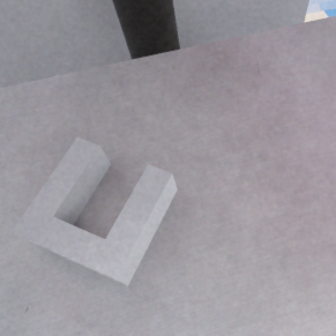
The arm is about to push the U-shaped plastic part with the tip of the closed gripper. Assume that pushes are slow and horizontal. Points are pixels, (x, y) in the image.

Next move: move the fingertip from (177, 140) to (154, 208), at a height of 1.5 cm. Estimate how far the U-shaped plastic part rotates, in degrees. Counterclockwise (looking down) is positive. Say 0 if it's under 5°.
-19
